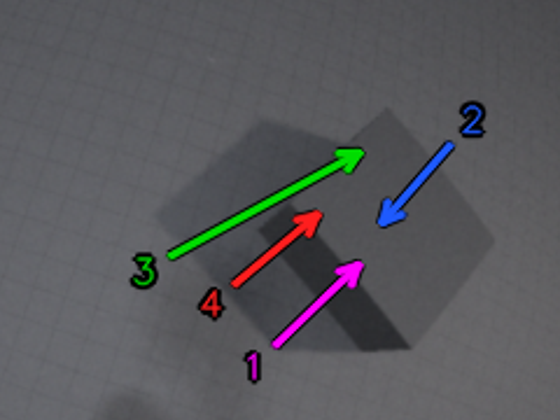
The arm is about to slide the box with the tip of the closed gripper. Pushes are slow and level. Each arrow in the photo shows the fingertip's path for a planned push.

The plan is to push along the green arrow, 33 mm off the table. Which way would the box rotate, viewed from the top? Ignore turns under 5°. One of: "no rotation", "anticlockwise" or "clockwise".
clockwise
